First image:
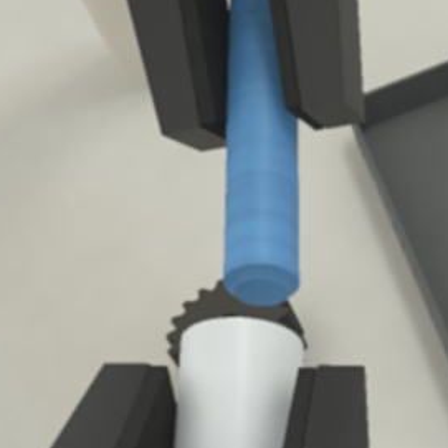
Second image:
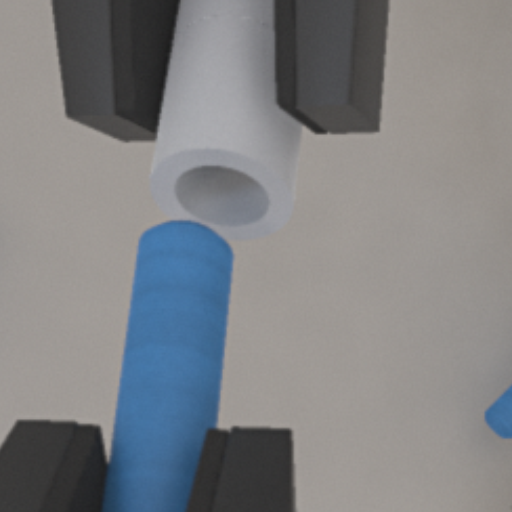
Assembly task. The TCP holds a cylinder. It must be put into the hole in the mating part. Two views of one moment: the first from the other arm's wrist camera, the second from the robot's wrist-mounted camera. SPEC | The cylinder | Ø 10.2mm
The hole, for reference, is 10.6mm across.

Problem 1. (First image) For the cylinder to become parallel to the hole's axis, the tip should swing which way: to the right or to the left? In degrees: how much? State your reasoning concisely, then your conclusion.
Tip at [261, 293]
30 mm back along its center line: [263, 110]
If it were straight, that would be at [268, 108]
The difference has a component of 5.0 px to the left
At about 7.01 px/mm, that's 5.0 / 7.01 = 0.7 mm
Its rear end leans asin(0.7 / 30) = 1° that way, so its tip points to the right
So: left, 1°

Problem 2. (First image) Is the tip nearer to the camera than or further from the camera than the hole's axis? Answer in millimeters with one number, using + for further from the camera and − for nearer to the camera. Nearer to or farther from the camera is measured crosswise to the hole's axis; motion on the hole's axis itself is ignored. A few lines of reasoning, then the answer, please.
The first image: tip at [261, 293], hole at [243, 345]
The second image: tip at [187, 240], hole at [222, 197]
Let g be the gap along the axis, d the offset away from the first image's camera, and s the offset to the right in the first image
s ≈ 2.2 mm
In the first image it looks 7.1 mm out along the axis: 0.91 g - 0.42 d = 7.1
In the second image it looks 5.2 mm out along the axis: 0.8 g + 0.49 d + 0.34 s = 5.2
Solving: g = 6.8 mm, d = -2.1 mm
So: -2.1
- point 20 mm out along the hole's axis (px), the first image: [248, 215]
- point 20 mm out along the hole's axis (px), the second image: [200, 352]
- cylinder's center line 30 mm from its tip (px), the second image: [158, 495]
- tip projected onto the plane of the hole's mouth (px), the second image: [195, 189]
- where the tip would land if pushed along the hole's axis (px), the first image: [260, 339]
